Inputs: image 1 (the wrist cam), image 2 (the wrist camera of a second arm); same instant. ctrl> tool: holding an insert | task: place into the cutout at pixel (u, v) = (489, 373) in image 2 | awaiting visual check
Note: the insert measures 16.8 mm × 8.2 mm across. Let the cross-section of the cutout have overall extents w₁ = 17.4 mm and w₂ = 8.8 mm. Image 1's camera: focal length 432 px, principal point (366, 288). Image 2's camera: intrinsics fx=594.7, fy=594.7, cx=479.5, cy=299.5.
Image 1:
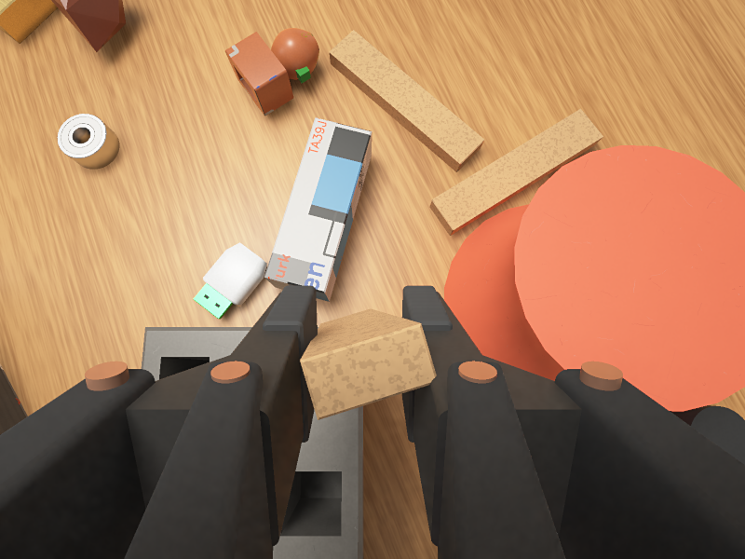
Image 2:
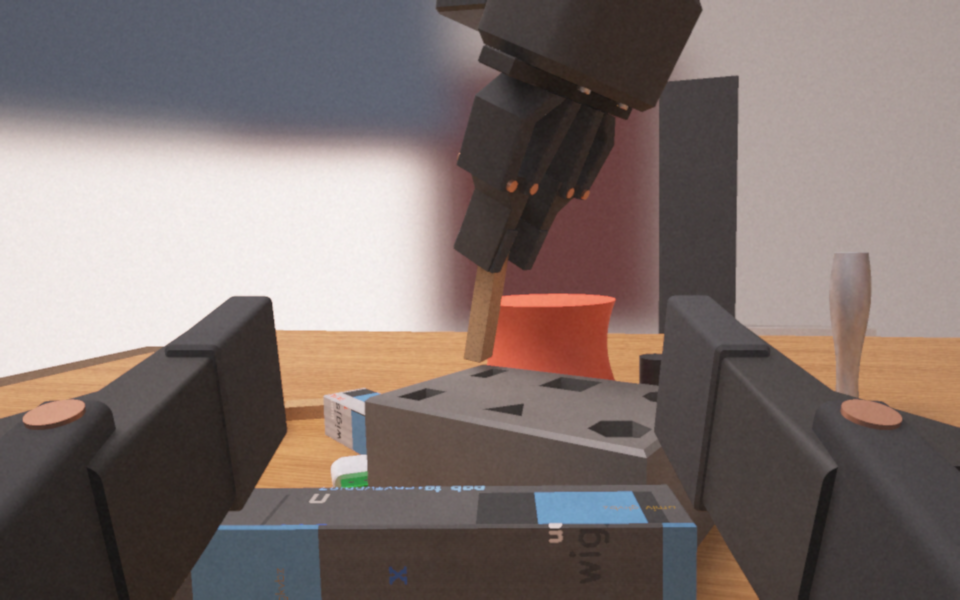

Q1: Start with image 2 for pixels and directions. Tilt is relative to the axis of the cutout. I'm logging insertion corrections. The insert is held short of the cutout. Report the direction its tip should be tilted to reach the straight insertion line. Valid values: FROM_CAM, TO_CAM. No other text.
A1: TO_CAM
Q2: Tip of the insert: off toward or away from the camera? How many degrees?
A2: Away, 2.5°
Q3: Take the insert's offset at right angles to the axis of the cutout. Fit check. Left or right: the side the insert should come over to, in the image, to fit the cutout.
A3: Right
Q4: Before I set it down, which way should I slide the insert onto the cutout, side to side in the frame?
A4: Right
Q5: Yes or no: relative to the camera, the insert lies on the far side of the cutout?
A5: Yes
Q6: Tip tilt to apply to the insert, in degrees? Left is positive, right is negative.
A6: -10.3°
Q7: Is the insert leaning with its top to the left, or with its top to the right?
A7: Top to the right
